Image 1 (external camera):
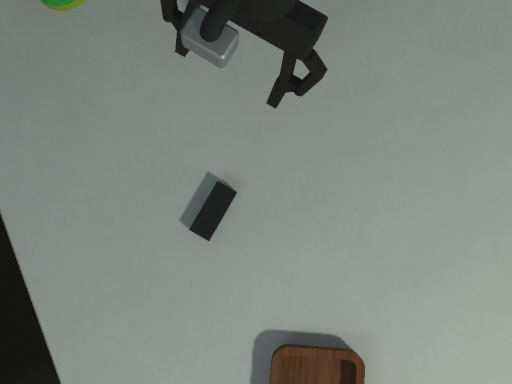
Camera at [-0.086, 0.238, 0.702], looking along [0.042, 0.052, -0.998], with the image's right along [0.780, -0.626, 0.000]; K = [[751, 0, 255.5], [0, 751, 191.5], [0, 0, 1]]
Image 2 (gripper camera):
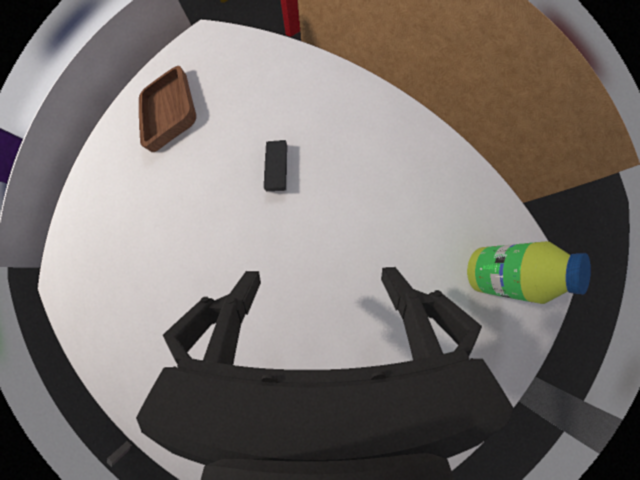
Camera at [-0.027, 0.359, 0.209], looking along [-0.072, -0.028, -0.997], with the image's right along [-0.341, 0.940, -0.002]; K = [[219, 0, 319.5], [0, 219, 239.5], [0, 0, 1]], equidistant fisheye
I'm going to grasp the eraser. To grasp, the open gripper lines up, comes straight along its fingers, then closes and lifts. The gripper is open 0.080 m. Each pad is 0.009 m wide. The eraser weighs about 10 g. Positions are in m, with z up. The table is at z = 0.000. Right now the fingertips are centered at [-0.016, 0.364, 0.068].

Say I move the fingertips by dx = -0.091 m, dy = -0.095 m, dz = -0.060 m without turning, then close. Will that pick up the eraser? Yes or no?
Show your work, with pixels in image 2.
Open fingertips: [228, 156] and [302, 150]
Their height above the table: 0.009 m
Way in: clear.
The fingers overlap it by 0.005 m from their tips.
Width at the pads: 0.022 m
Once gripped, the pads press on it about 10° from head-on.
Weight: about 10 g
Center of mass: [275, 165]
The pads can hold that.
Answer: Yes

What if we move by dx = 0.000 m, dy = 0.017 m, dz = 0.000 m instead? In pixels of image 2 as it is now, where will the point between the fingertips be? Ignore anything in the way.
[345, 284]

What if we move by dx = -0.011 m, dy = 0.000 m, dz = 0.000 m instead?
[326, 260]

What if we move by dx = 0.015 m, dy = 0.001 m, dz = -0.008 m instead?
[315, 295]

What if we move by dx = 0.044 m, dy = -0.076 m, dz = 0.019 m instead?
[186, 297]
